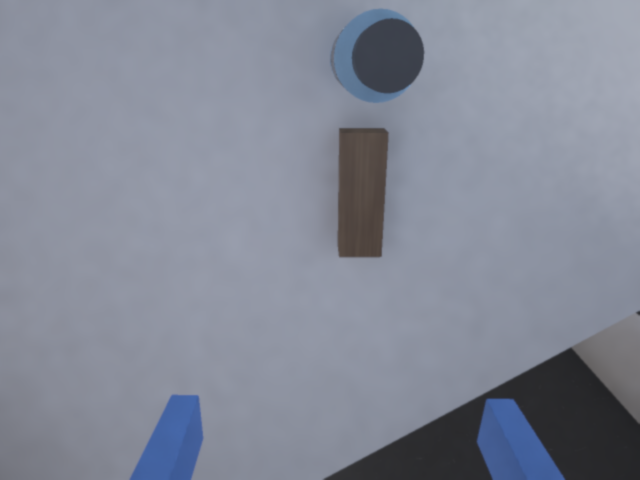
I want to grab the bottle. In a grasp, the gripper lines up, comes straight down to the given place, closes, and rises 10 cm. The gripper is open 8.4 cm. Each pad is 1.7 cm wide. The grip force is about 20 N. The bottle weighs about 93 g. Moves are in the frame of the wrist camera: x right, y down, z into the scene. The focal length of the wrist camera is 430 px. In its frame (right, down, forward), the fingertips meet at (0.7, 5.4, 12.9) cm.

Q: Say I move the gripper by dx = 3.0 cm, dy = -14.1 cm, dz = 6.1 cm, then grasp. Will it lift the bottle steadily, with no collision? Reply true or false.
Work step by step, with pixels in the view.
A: Open fingertips: (308, 40) and (497, 46)
Their height above the table: 9.4 cm
Way in: clear.
The fingers overlap it by 2.0 cm from their tips.
Width at the pads: 3.0 cm
Once gripped, the pads press on it head-on.
Weight: about 93 g
Center of mass: (370, 57), 0.6 cm horizontally from the middle of where it's gripped
The pads can hold that.
Answer: true
